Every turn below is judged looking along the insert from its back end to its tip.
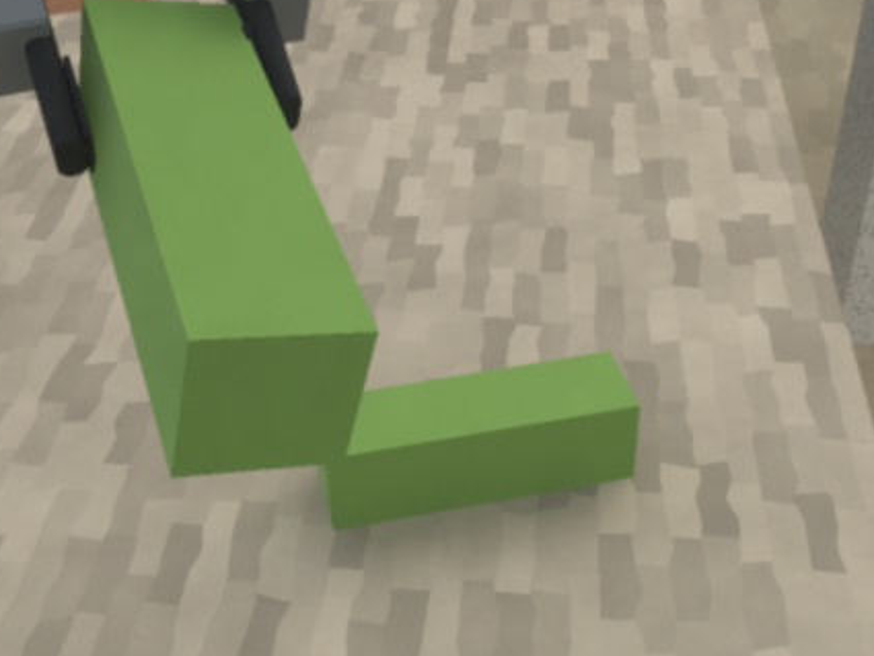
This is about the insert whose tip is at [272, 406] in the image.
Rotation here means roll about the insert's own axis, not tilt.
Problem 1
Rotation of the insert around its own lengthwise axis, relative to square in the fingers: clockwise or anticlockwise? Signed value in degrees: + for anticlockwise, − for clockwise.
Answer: 13
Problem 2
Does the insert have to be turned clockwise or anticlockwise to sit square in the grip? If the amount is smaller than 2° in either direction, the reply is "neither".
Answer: Clockwise
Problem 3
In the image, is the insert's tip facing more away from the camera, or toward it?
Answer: Toward
